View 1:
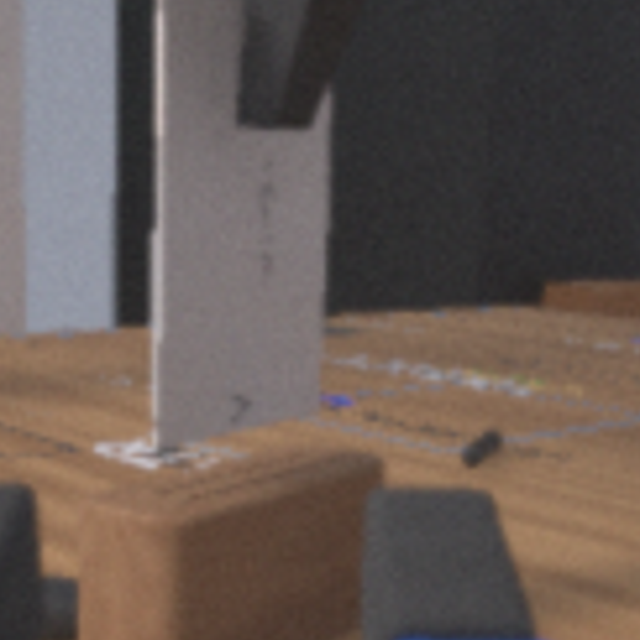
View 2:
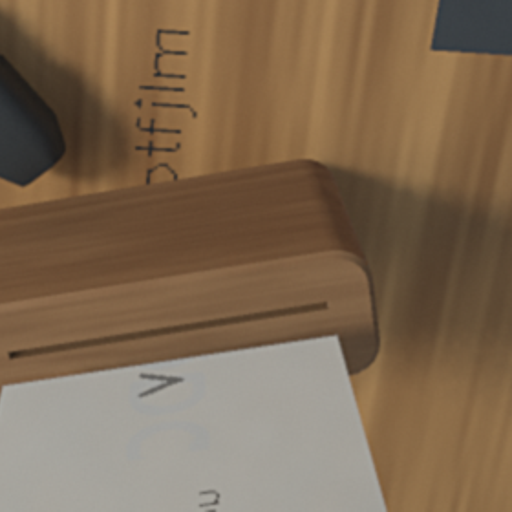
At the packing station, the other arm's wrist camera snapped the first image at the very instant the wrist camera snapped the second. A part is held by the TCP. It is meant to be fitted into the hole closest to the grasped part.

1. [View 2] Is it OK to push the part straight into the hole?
Yes. It's lined up and straight, so slide it straight in.

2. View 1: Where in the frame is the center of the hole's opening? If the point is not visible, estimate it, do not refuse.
[240, 471]

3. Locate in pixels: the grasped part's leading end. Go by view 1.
[242, 430]

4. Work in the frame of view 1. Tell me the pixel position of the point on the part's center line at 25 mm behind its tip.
[246, 304]

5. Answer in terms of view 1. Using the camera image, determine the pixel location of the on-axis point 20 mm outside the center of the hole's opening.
[243, 371]

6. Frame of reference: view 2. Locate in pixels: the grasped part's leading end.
[168, 362]

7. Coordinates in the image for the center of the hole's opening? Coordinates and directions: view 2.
[167, 330]

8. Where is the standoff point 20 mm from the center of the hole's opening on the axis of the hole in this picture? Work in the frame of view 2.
[168, 412]

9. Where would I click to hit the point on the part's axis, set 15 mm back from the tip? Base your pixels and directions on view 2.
[169, 428]

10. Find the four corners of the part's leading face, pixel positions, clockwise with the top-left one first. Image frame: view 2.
[11, 384], [327, 336], [328, 340], [12, 388]

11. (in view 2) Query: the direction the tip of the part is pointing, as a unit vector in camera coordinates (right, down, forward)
[-0.01, -0.34, 0.94]

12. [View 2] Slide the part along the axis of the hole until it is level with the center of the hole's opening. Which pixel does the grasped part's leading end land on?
[168, 331]

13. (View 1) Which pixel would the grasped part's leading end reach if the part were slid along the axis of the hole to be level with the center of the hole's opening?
[241, 471]
